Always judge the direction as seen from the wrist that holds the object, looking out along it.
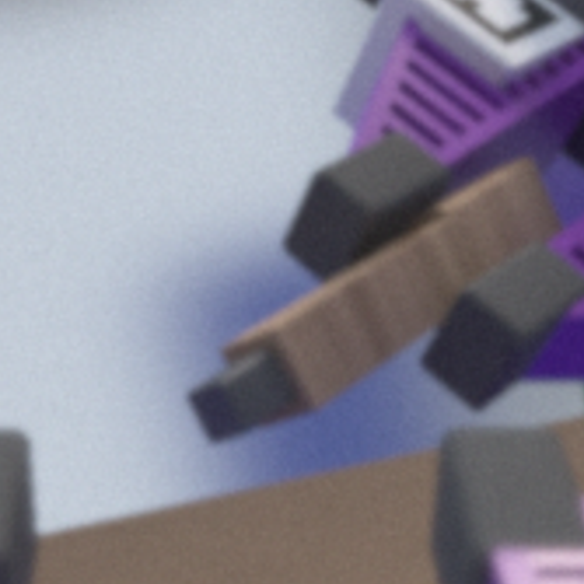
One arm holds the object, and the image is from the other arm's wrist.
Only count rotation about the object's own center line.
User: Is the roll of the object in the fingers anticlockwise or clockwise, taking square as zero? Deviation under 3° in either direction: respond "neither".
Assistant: Anticlockwise

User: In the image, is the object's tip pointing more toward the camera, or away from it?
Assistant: Toward

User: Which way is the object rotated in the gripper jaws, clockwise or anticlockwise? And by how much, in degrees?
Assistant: Anticlockwise, 32°
